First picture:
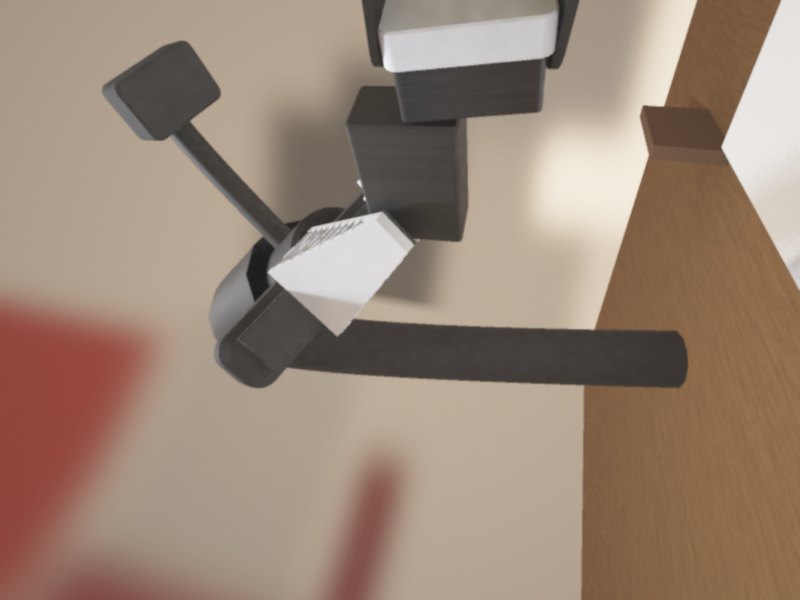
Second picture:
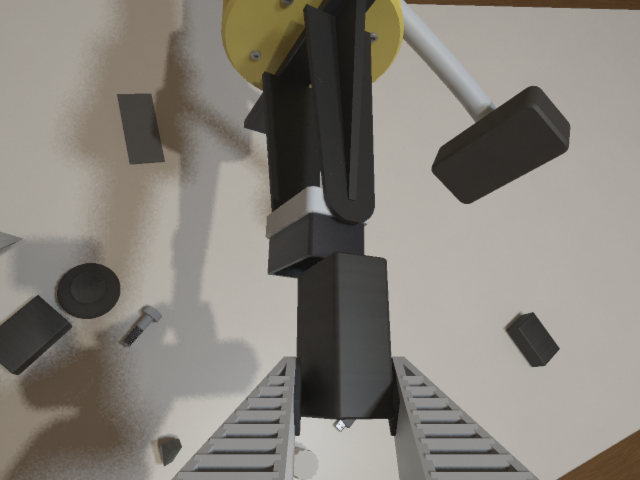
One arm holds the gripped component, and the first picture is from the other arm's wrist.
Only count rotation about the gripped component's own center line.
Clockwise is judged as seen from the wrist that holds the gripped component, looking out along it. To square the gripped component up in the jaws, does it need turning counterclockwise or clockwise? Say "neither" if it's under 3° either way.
Counterclockwise
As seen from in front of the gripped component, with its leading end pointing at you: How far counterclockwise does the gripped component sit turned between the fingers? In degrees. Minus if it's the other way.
24
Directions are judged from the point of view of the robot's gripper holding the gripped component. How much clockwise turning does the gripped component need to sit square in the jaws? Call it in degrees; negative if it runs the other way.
-24
